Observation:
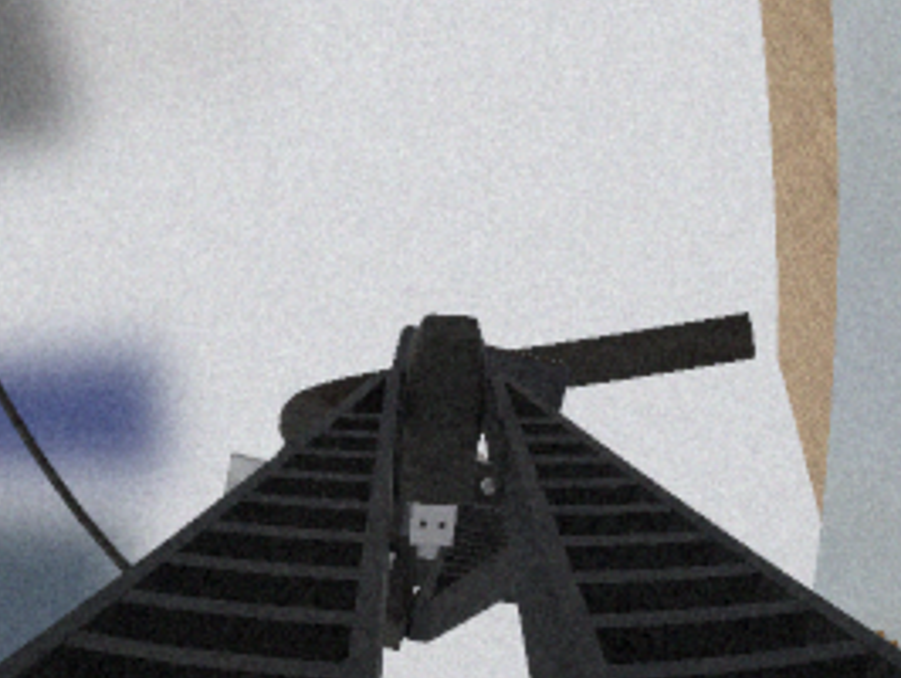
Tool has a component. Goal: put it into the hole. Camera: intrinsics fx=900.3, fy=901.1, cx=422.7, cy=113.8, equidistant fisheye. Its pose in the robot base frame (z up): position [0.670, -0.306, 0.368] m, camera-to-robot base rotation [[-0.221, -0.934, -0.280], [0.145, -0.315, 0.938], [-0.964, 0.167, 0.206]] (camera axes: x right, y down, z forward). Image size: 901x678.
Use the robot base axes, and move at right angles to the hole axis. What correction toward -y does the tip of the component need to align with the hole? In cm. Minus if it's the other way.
0.62

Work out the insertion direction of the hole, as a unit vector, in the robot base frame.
[-0.96, 0.00, 0.27]

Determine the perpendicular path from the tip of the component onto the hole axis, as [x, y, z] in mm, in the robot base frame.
[2.5, -6.2, 8.7]

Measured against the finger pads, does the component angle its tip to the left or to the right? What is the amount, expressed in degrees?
1° left

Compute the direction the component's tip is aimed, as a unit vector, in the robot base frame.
[-0.96, 0.00, 0.29]

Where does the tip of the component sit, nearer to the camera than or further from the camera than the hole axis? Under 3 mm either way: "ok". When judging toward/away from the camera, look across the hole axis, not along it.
further

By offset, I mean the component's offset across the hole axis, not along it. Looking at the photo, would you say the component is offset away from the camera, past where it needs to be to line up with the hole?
Yes

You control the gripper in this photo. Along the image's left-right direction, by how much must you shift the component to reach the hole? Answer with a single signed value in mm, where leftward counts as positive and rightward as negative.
+9.8 mm

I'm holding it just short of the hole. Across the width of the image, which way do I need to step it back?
To the left.

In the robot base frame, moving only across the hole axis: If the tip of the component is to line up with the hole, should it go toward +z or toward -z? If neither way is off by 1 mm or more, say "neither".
+z

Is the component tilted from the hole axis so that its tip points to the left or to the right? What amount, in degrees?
1° left

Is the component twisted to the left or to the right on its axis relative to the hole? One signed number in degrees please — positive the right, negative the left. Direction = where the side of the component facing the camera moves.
14

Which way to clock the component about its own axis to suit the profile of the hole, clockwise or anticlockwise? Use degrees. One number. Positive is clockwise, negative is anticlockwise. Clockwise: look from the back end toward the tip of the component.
14
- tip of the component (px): (430, 532)
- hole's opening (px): (378, 551)
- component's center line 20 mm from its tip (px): (438, 455)
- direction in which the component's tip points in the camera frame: [-0.06, 0.94, 0.33]
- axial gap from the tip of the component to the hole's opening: 0.11 cm
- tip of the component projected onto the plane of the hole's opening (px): (430, 535)
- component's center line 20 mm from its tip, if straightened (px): (436, 455)
